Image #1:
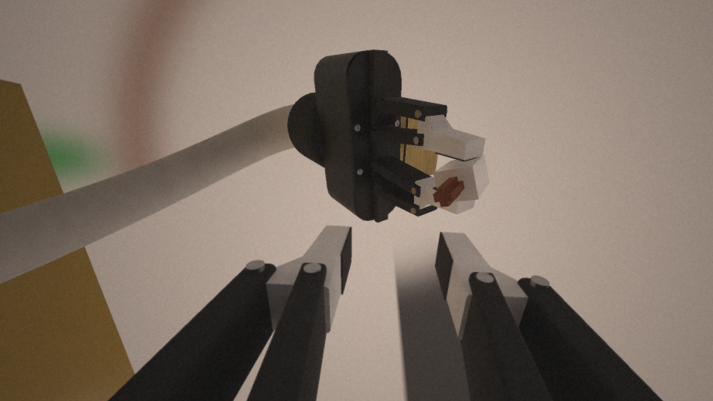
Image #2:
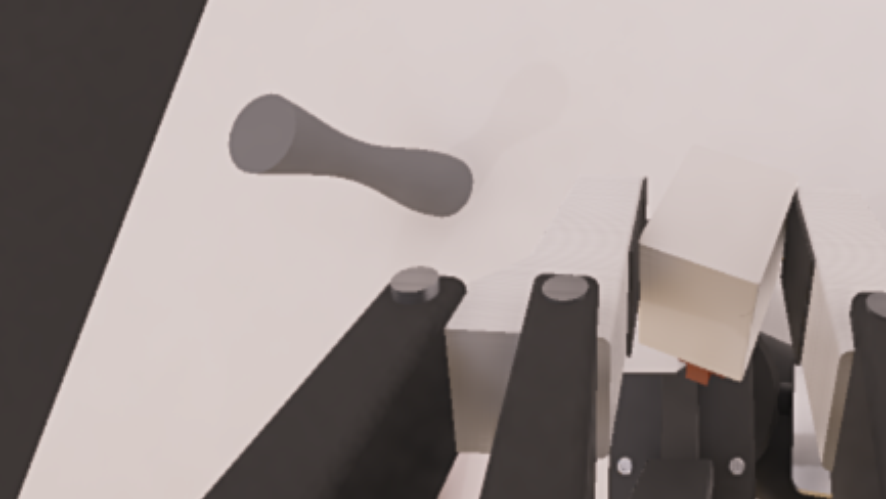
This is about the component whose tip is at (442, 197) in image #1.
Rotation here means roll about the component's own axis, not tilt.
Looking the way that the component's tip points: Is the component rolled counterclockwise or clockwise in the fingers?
clockwise
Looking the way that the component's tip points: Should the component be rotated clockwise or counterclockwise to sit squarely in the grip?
counterclockwise
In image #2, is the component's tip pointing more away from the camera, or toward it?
away
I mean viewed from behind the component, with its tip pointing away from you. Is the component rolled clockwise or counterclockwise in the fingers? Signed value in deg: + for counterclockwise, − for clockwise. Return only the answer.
-19
